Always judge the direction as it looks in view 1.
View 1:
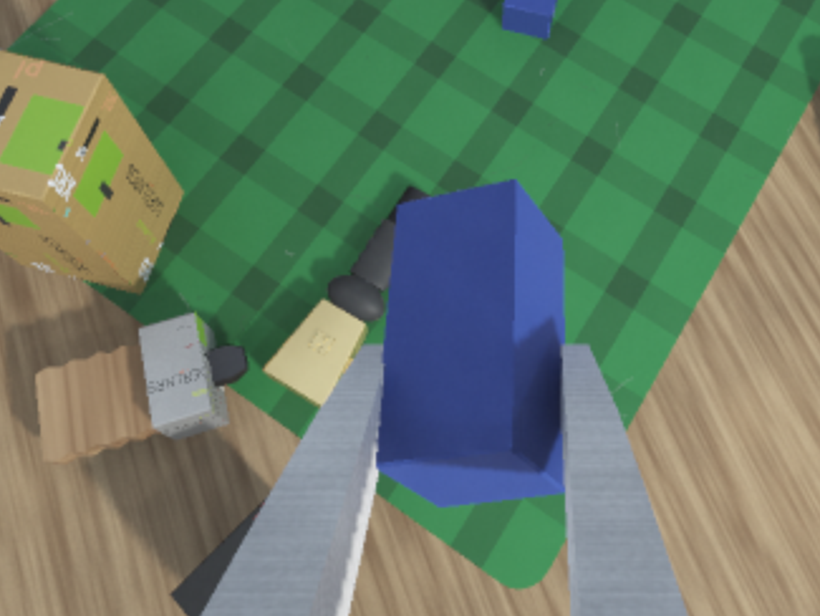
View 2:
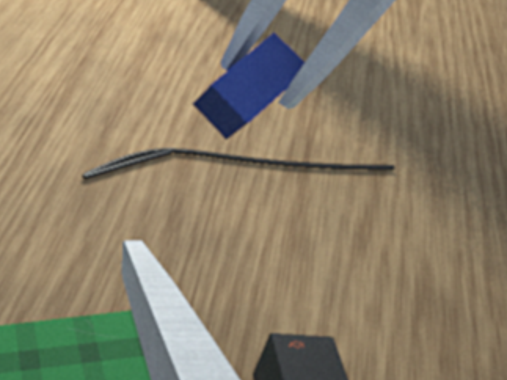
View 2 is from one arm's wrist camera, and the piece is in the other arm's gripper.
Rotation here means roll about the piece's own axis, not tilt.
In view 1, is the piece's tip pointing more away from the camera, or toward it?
Away
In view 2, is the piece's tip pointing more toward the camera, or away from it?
Toward
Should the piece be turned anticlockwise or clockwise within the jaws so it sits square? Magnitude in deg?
Clockwise, 22°
